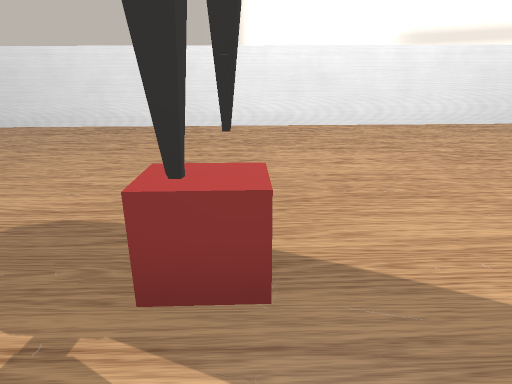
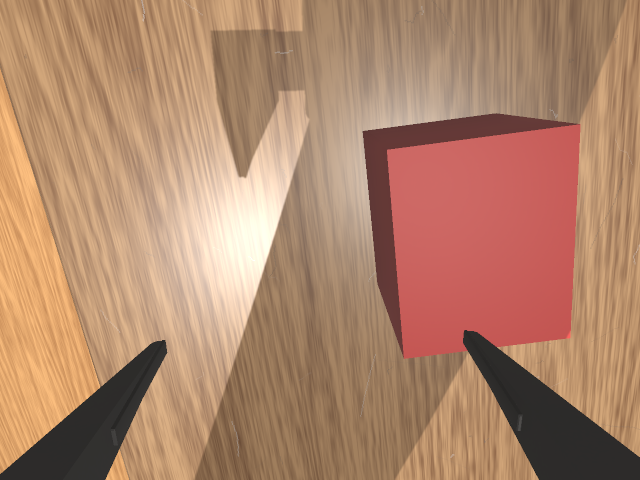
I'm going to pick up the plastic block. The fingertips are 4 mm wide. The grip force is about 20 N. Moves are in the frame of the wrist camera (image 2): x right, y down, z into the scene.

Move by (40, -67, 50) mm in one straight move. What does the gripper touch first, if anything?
The plastic block
